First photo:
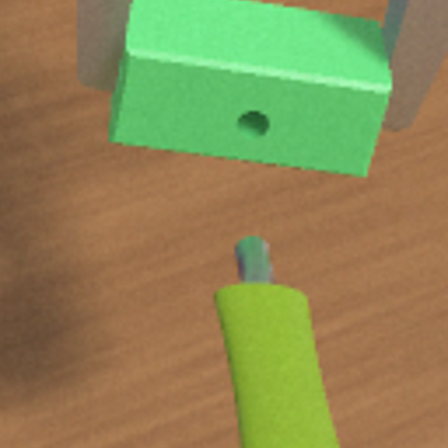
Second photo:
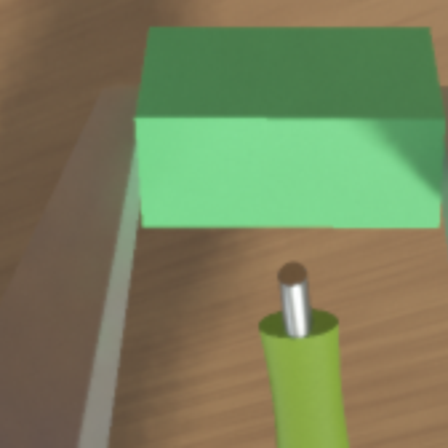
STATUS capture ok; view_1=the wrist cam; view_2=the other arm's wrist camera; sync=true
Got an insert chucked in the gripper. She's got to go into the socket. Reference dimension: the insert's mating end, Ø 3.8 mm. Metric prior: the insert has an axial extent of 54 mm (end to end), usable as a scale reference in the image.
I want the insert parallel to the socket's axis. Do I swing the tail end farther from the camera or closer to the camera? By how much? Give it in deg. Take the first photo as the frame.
0°

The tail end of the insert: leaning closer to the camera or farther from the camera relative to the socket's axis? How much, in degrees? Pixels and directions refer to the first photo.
0°
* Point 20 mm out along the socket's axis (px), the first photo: (259, 229)

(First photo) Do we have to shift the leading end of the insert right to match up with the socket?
Yes
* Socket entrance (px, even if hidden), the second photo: (295, 173)
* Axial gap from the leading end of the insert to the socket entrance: 19.8 mm
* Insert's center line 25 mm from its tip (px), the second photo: (309, 415)
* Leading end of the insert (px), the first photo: (250, 248)

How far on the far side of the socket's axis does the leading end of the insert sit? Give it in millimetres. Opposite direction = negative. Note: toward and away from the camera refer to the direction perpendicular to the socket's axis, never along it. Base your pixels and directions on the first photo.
2.9
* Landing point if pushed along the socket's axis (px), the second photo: (291, 152)
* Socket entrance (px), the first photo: (253, 124)
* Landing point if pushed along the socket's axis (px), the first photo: (245, 144)
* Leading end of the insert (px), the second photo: (292, 274)
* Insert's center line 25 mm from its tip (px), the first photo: (283, 411)
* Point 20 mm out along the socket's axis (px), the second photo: (295, 296)

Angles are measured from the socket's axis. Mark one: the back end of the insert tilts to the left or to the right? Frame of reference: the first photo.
right

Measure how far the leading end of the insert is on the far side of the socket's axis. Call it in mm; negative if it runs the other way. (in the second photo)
3.0

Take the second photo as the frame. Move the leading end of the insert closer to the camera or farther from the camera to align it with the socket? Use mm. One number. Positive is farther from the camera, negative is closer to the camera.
-3.0

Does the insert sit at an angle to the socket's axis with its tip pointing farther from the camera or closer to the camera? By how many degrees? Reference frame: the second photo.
Farther, 2°
